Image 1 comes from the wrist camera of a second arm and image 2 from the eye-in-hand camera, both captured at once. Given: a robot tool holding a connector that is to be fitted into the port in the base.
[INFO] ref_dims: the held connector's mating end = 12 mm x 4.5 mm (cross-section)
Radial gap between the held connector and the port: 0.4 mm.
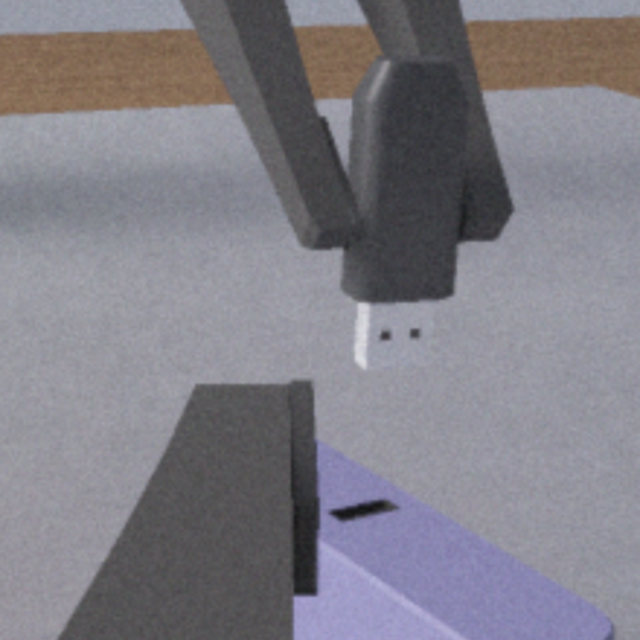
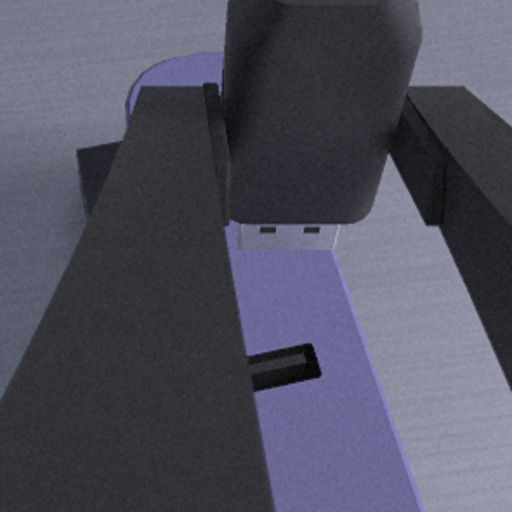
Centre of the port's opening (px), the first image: (363, 510)
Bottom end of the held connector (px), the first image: (392, 363)
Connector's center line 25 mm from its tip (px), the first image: (403, 216)
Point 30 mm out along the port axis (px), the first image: (374, 344)
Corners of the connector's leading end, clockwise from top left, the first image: (353, 361), (419, 356), (431, 364), (364, 370)
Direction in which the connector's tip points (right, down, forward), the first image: [-0.05, 0.96, 0.27]
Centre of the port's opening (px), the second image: (274, 368)
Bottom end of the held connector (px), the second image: (284, 234)
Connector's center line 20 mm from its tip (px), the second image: (299, 151)
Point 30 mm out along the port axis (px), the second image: (294, 276)
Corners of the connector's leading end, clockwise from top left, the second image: (235, 218), (330, 218), (334, 251), (237, 251)
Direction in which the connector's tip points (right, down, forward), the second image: [0.00, 0.63, 0.78]
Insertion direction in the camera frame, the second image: [0.00, 0.63, 0.78]
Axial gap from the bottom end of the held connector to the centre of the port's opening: 28.8 mm
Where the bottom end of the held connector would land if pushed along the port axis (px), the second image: (267, 326)
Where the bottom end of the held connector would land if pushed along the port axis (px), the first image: (381, 524)
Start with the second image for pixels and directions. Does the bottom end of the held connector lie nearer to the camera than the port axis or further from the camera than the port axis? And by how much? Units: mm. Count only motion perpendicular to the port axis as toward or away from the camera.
5.8 mm further
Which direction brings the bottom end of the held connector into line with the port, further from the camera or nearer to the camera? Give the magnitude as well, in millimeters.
5.8 mm nearer
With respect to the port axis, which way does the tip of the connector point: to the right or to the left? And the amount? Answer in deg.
0°
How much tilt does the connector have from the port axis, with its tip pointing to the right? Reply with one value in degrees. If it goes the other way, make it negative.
0
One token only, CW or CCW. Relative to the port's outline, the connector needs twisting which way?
CCW
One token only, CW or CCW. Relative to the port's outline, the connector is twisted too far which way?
CW
